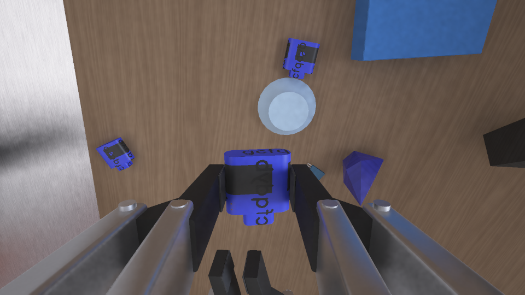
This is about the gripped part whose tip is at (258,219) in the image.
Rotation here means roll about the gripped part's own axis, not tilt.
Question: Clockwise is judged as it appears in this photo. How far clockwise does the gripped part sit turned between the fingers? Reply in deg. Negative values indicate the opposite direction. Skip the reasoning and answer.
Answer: -8
